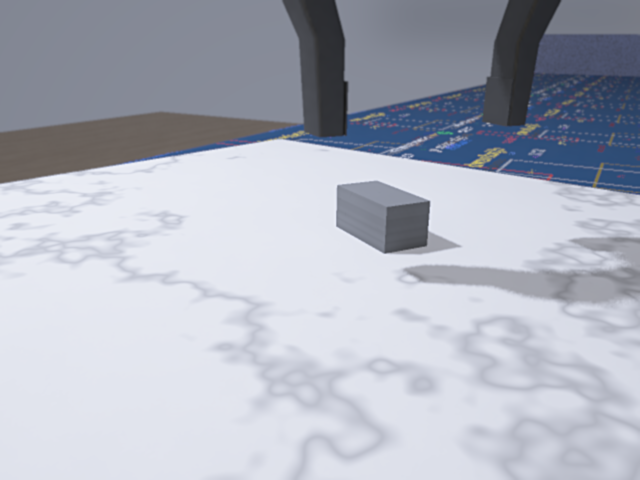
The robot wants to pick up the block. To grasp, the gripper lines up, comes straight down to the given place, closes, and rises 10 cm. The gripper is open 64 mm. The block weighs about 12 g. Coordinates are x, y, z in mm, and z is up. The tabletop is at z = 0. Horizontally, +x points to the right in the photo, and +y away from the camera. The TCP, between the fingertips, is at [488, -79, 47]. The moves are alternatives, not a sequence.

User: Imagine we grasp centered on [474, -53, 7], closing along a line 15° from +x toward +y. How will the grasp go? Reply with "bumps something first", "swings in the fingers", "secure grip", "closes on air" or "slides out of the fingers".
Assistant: secure grip

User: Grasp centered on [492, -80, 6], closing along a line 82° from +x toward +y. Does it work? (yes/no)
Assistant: no

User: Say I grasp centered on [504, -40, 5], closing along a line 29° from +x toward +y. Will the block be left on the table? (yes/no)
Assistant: yes

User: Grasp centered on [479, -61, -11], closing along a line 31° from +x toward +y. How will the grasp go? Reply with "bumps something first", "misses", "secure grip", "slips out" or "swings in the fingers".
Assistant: bumps something first

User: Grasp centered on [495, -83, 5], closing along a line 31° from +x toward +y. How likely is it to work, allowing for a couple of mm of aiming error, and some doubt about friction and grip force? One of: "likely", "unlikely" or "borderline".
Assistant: unlikely

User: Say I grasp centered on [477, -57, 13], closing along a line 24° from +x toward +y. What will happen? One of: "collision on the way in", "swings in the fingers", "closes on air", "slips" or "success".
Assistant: success

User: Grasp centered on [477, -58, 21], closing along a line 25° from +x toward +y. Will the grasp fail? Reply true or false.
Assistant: true

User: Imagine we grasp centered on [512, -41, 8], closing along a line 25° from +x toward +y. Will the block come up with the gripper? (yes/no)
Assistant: no

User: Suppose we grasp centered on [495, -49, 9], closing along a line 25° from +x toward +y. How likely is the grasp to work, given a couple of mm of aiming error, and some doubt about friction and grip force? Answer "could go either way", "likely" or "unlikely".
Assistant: likely
